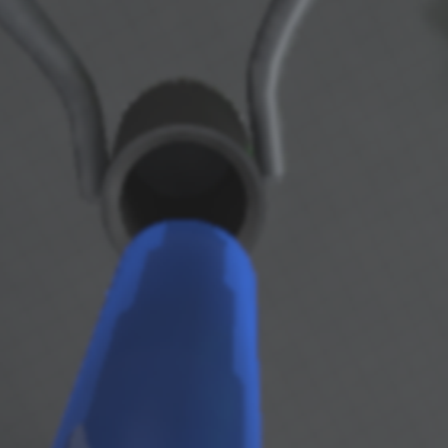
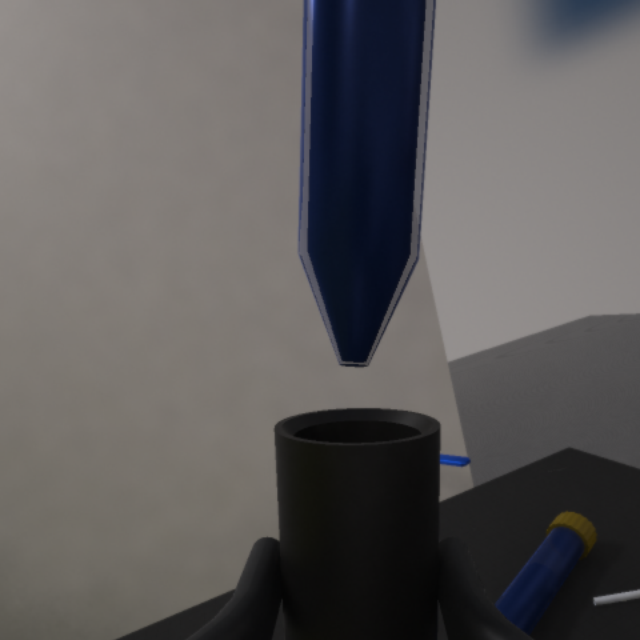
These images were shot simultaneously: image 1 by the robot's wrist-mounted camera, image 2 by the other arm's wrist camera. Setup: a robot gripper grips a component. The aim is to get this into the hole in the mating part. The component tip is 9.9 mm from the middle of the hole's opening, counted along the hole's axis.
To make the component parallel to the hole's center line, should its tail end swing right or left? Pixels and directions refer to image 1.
Right
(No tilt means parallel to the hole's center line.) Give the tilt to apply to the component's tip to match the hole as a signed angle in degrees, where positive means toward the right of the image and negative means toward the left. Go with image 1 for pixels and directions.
-4°
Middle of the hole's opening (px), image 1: (183, 206)
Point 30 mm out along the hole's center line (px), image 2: (354, 249)
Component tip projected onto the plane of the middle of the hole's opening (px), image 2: (354, 417)
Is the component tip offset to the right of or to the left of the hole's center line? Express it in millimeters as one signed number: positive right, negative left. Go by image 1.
+1.0
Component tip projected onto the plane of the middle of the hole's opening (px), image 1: (189, 235)
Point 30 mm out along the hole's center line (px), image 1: (184, 256)
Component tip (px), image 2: (353, 365)
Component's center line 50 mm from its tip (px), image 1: (172, 367)
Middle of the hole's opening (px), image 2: (357, 423)
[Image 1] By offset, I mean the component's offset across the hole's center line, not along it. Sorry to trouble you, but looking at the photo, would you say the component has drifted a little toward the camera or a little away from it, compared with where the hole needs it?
away
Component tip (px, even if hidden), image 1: (190, 251)
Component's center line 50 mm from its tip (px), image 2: (366, 70)
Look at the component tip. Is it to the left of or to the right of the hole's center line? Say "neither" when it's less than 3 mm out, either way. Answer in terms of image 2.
neither
